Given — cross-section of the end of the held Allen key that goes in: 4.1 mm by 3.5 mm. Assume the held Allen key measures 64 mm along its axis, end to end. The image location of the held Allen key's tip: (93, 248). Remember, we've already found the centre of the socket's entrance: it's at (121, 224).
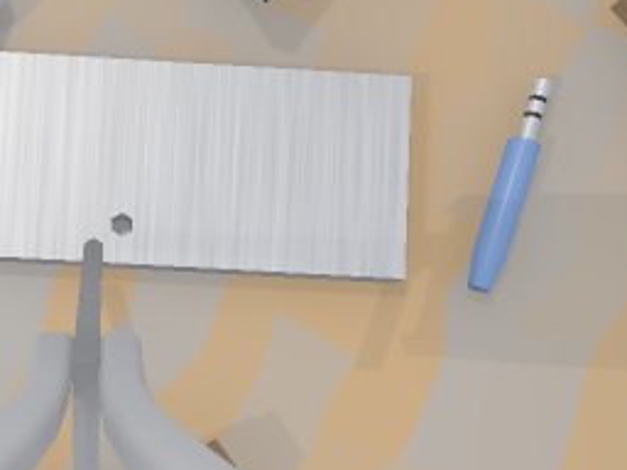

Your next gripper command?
Swing the held Allen key's upper end 26° up in the image, pivoting on its leading end. Twist it 3° clockwise, as seen from its upper end. Move the held Allen key 5.5 mm right and 5.8 mm up in the image. Then slide it straight in.
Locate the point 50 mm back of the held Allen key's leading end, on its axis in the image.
(87, 339)
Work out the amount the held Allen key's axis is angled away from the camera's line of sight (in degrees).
15°
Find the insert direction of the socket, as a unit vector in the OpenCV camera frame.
[-0.03, 0.07, 1.00]
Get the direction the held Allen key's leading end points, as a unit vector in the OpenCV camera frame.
[0.00, -0.37, 0.93]
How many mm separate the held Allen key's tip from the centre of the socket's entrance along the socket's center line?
Can't tell exactly from nearly end-on: probably 0 to 14 mm. A side view would settle it.
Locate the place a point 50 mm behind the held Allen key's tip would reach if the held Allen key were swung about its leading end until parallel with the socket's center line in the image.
(96, 184)
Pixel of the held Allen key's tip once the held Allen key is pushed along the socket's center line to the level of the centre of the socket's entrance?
(93, 254)
